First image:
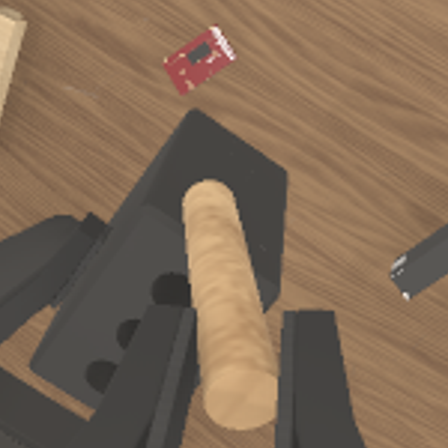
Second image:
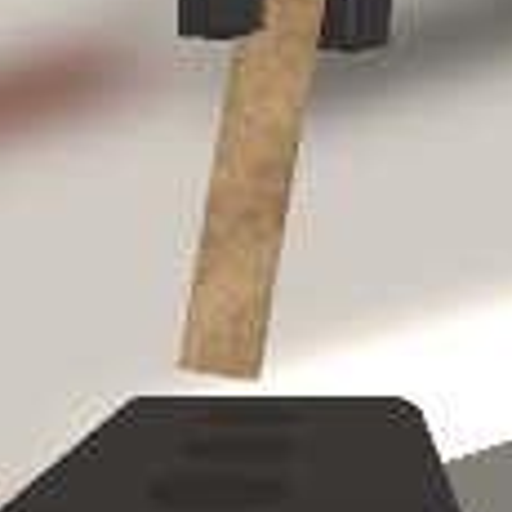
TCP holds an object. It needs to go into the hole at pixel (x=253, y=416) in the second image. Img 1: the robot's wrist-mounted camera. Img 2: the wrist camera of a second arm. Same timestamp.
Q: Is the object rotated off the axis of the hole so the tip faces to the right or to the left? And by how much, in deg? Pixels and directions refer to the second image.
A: 10.1 deg left
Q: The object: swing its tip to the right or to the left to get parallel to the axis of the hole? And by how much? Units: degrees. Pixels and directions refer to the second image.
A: 10.1 deg right
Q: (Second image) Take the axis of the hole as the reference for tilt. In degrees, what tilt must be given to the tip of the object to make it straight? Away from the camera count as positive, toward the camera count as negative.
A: +5.7°
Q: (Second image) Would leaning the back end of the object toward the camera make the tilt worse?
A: No
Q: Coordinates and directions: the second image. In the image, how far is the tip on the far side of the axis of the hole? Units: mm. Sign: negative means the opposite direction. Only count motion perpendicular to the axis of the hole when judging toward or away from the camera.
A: 27.1
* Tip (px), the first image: (208, 204)
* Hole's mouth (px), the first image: (175, 293)
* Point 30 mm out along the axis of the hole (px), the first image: (152, 368)
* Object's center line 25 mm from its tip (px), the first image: (218, 258)
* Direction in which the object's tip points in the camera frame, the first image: [-0.18, -0.26, 0.95]
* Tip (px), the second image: (218, 374)
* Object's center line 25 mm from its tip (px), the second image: (247, 204)
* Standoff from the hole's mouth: 1.3 mm
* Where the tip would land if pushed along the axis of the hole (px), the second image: (219, 383)
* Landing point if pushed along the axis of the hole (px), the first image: (209, 201)
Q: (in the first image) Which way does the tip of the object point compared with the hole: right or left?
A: Left
